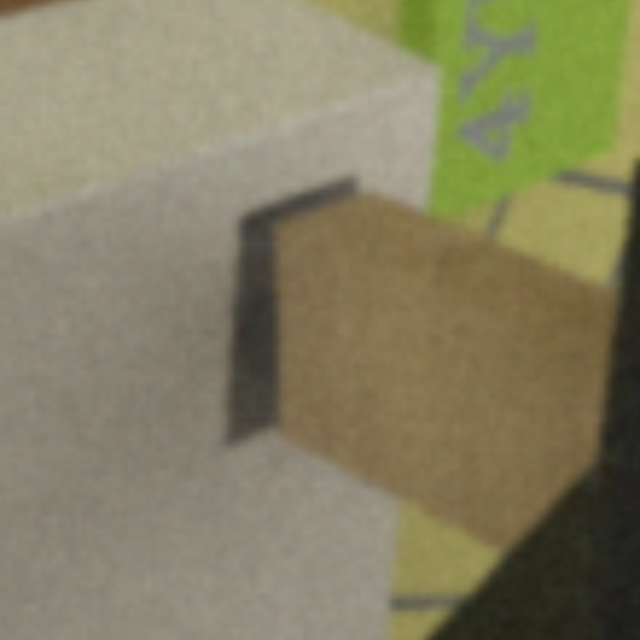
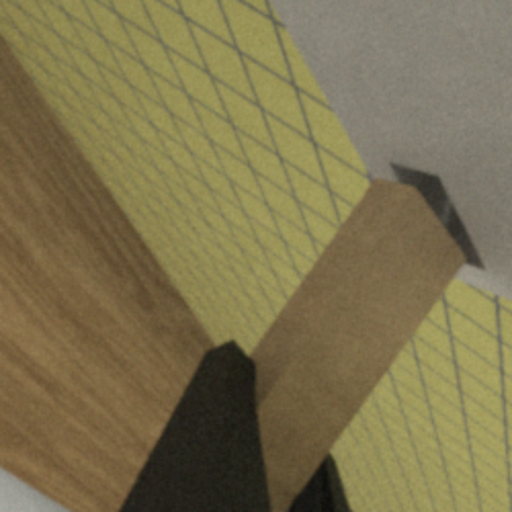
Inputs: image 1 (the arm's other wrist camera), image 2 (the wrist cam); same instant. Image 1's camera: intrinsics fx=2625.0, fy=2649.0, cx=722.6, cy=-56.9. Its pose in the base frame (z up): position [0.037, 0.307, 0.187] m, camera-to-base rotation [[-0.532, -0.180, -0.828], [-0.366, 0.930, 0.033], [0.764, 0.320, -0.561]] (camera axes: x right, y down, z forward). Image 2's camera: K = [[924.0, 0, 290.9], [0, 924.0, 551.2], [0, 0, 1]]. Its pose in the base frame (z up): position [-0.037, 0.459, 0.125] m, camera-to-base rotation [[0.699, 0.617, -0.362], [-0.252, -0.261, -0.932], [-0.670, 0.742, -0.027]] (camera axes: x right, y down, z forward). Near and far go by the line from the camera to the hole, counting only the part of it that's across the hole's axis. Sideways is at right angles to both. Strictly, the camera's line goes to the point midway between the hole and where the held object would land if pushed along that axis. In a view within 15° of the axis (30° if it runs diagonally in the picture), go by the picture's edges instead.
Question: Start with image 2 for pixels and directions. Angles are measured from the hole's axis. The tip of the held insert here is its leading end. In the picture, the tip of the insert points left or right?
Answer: left

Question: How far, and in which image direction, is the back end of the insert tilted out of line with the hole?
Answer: 6.7° to the right

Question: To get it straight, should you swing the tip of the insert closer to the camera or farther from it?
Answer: farther

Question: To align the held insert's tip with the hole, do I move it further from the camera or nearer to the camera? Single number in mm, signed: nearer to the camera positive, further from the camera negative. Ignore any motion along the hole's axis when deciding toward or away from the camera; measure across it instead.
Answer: +1

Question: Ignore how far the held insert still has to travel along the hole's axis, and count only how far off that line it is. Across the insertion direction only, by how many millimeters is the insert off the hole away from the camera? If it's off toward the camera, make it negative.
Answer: +1 mm
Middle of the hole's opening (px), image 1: (291, 310)
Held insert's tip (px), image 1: (326, 313)
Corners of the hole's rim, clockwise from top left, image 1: (240, 214), (359, 171), (339, 398), (223, 450)
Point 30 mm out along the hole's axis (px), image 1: (623, 508)
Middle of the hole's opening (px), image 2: (438, 217)
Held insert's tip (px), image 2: (422, 219)
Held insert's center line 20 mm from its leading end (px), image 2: (339, 335)
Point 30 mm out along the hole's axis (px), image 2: (294, 376)
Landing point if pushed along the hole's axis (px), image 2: (428, 212)
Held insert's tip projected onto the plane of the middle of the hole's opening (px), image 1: (314, 306)

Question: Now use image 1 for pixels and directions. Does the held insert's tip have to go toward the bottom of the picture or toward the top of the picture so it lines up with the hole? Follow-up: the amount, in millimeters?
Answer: 1 mm down
